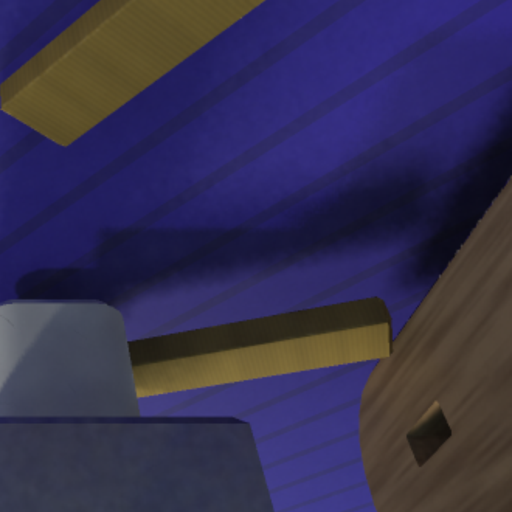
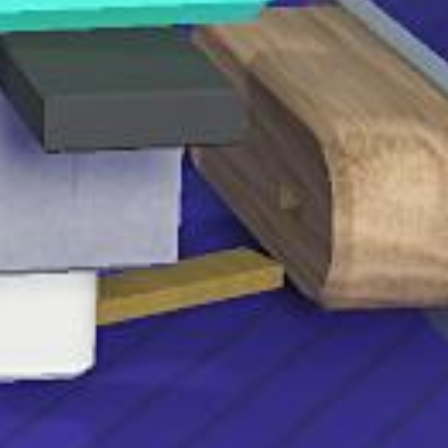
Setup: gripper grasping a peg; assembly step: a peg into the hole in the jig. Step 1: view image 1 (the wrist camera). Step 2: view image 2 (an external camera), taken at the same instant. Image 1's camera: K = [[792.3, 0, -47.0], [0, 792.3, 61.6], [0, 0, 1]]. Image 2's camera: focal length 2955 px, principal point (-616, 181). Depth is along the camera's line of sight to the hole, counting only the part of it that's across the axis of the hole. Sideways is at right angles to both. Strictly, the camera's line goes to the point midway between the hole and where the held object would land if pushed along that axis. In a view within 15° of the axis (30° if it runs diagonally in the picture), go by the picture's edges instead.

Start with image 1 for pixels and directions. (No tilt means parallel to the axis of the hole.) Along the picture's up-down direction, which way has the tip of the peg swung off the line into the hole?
Upward

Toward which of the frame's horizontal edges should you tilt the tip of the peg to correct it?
Toward the bottom edge

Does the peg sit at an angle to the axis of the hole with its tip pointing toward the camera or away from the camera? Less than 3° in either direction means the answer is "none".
toward

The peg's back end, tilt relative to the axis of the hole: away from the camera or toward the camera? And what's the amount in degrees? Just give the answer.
away, 19.3°

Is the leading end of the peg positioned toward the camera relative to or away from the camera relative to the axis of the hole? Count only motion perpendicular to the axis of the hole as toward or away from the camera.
away

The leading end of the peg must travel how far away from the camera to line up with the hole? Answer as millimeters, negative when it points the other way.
-0.7

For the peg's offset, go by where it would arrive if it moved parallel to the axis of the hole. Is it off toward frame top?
Yes

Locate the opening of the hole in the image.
(428, 434)

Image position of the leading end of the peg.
(388, 325)

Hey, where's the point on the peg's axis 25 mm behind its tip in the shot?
(153, 366)

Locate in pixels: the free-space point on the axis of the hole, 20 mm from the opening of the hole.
(227, 434)

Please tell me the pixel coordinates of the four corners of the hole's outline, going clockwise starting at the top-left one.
(436, 399), (452, 433), (419, 468), (405, 435)

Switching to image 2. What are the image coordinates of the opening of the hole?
(291, 204)

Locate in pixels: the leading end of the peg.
(266, 266)

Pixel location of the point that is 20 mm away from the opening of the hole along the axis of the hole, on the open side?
(130, 211)

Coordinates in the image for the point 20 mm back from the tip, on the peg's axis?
(132, 294)

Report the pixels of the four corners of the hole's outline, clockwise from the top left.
(282, 181), (302, 202), (301, 228), (281, 206)

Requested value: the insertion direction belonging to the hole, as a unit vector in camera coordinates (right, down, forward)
[1.00, -0.04, 0.00]

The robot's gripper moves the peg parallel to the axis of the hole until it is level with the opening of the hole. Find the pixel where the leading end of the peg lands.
(277, 265)

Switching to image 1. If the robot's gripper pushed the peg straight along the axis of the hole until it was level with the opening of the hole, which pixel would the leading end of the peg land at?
(402, 325)
